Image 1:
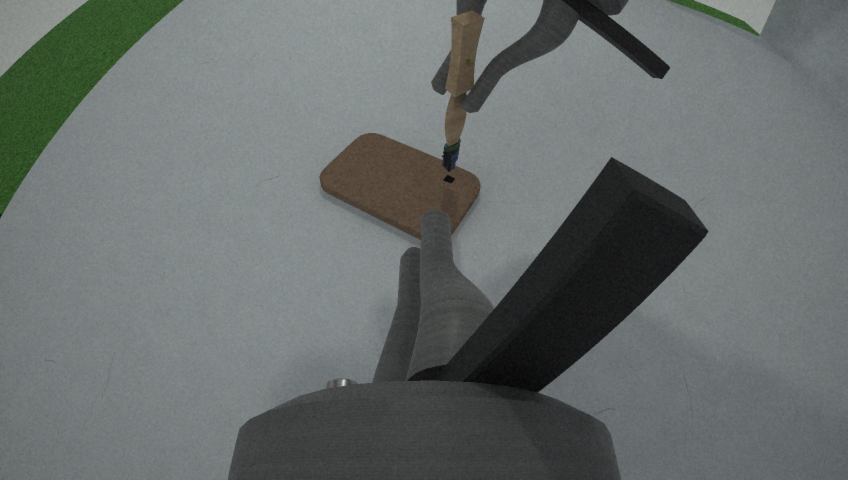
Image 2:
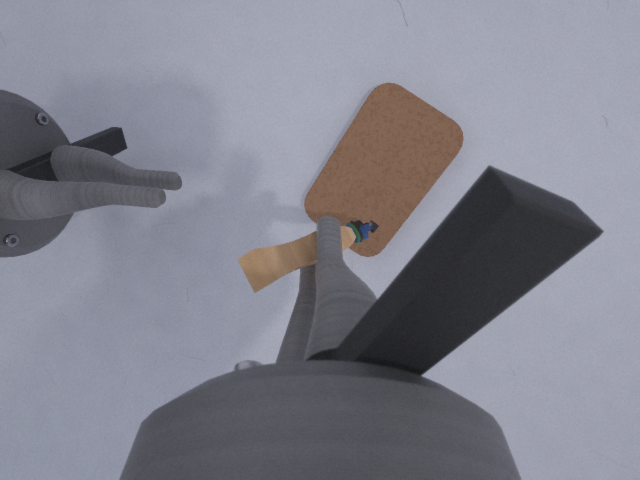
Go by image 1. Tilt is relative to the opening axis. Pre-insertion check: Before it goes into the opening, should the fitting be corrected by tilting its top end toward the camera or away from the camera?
Its top end should be tilted 9° away from the camera.

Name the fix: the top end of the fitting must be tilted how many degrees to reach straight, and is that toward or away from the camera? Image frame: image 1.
9 degrees away from the camera

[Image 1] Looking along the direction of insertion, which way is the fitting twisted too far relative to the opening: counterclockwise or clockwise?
clockwise

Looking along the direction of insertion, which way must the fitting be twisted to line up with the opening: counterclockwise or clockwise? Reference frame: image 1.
counterclockwise

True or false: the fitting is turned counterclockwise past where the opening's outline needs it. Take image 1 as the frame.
False

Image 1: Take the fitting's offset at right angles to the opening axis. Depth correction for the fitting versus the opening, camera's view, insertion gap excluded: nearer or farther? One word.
farther

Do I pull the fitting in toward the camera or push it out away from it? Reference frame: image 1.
Push it out away from the camera, 1.5 mm.

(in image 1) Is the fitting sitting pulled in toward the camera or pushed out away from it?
Pulled in toward the camera, 1.5 mm.

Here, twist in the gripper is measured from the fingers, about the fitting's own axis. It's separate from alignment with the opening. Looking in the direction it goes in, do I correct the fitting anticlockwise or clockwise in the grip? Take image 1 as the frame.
anticlockwise

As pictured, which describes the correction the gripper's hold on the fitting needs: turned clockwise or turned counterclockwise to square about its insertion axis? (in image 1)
It needs to be turned counterclockwise.

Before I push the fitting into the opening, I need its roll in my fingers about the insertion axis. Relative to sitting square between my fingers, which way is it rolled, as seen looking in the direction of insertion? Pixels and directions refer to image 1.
Clockwise
